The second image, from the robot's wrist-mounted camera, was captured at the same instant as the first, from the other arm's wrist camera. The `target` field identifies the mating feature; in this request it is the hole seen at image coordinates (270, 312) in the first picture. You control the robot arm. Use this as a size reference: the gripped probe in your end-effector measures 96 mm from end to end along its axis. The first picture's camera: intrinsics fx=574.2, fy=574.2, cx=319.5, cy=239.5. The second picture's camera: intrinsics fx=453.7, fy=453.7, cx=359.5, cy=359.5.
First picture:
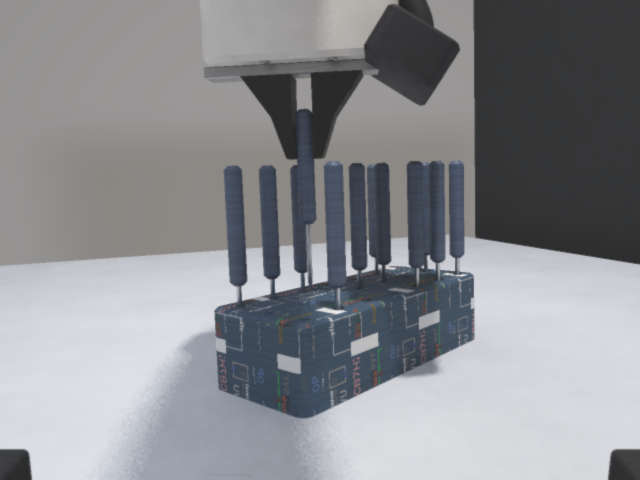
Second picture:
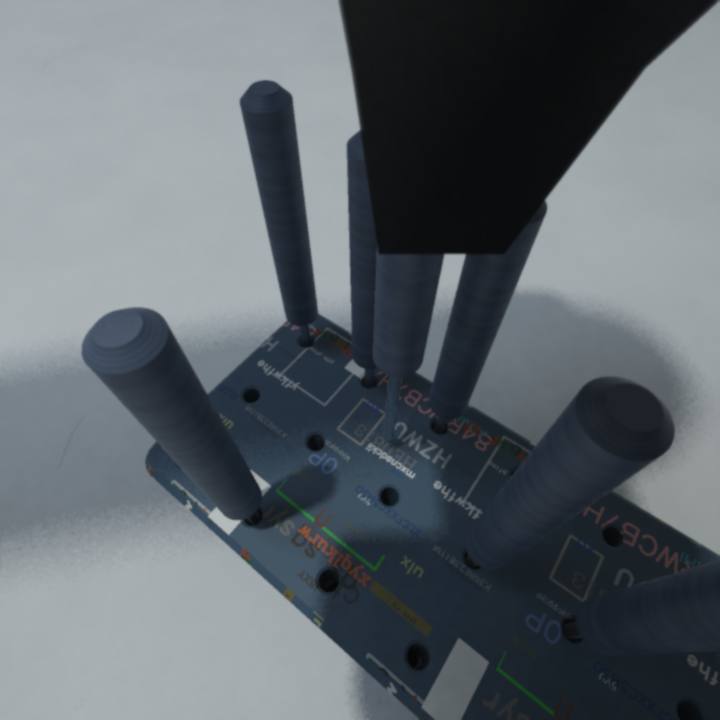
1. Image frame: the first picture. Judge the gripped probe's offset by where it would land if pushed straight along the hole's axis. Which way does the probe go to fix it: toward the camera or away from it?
Toward the camera, 34 mm.
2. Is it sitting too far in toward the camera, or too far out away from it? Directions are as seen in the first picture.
Too far out away from it
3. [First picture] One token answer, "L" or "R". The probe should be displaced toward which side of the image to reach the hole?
L
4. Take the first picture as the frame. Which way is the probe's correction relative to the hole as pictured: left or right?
Left
